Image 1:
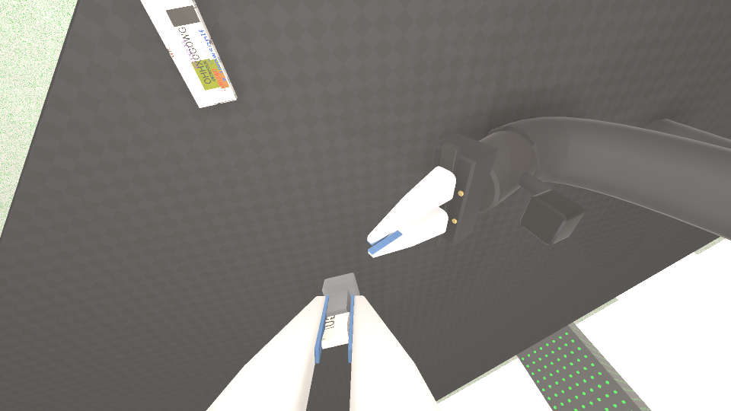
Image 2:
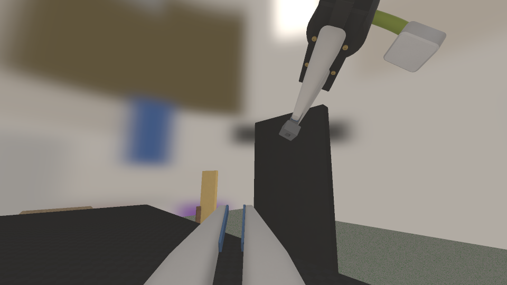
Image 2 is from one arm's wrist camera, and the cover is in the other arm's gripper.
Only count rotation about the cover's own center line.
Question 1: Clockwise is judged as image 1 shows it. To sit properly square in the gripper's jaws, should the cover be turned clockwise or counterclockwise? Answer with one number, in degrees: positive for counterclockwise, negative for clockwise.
-14

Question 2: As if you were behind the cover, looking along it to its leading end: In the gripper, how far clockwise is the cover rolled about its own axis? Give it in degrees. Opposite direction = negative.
-14

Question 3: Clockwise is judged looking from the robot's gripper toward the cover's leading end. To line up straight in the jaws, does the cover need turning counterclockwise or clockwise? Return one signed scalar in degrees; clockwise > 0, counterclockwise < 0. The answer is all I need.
14
